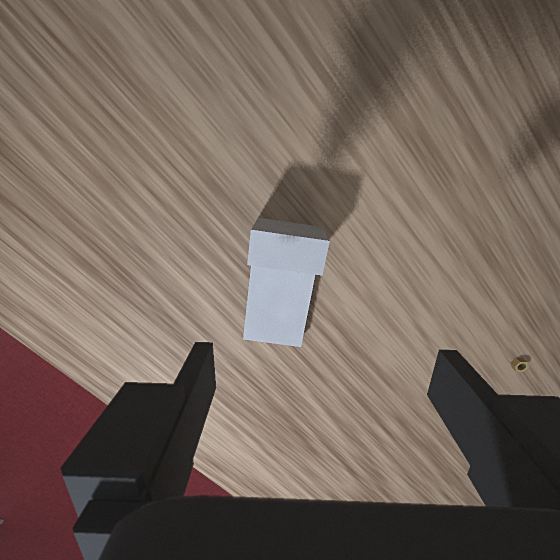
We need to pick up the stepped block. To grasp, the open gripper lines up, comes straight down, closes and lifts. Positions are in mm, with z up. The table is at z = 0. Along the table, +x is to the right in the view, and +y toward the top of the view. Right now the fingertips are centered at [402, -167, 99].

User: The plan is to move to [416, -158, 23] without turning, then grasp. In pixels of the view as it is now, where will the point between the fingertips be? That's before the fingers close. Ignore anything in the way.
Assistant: [331, 278]

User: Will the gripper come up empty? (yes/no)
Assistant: yes

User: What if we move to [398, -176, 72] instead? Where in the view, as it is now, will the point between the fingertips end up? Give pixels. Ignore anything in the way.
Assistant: [307, 347]

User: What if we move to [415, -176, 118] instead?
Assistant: [364, 423]

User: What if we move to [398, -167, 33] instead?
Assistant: [304, 298]

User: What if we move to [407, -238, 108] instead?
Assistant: [328, 505]
